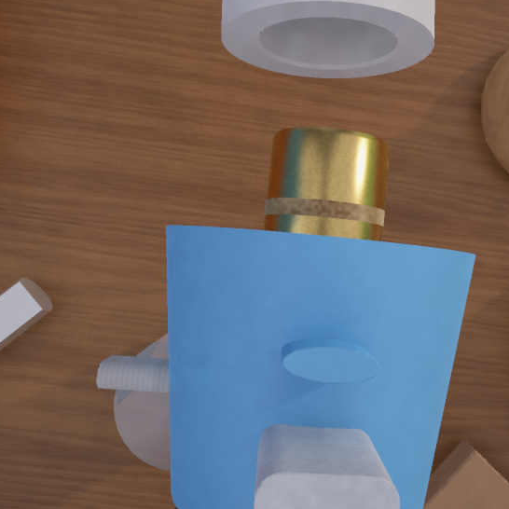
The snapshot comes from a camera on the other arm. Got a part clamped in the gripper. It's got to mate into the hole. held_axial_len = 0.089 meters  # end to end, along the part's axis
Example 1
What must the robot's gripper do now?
Swing the part's tail end 4 degrees to the right, pivoting on its tip. Move the part 2.4 mm toward the viewer. Then slide it straight in.
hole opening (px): [328, 46]
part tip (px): [331, 140]
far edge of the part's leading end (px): [331, 151]
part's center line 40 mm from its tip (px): [301, 460]
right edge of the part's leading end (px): [386, 146]
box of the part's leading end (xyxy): [276, 126, 387, 152]
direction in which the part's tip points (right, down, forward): [0.09, -0.99, 0.06]
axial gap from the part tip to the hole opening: 11.3 mm
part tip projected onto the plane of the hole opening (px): [333, 53]
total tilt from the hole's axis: 4 degrees
